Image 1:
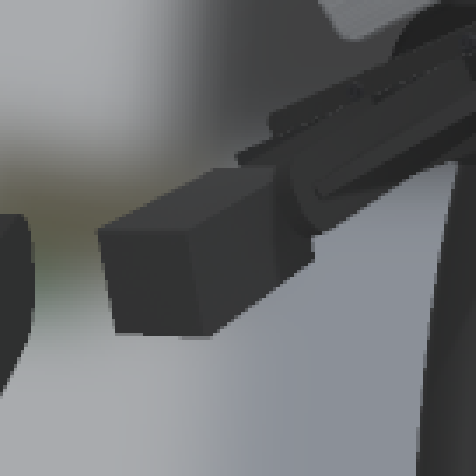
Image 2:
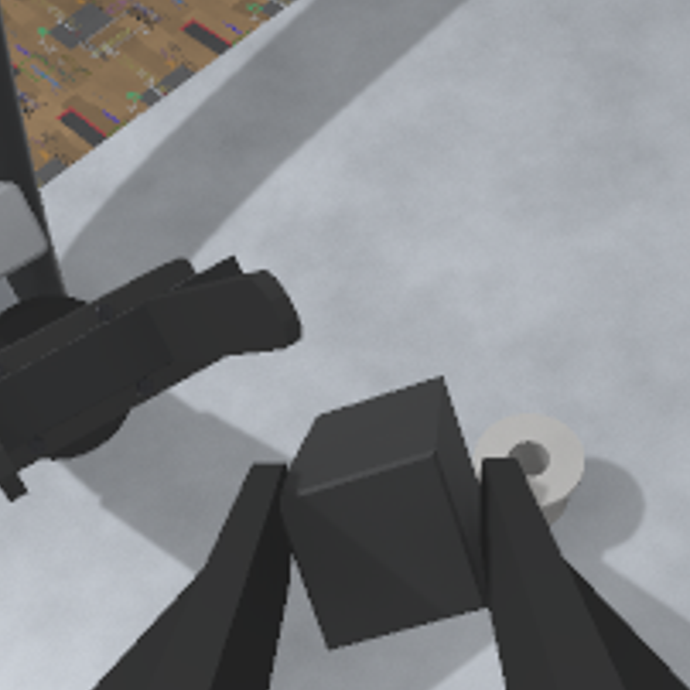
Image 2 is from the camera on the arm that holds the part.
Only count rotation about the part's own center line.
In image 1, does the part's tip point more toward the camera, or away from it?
toward

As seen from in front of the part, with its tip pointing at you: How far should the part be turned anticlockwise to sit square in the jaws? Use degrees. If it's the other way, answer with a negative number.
17

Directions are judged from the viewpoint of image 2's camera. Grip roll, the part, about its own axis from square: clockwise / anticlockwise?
anticlockwise

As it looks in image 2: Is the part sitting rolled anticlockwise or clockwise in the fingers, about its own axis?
anticlockwise

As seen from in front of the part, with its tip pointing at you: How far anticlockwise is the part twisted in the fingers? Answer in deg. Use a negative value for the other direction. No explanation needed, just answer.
-17
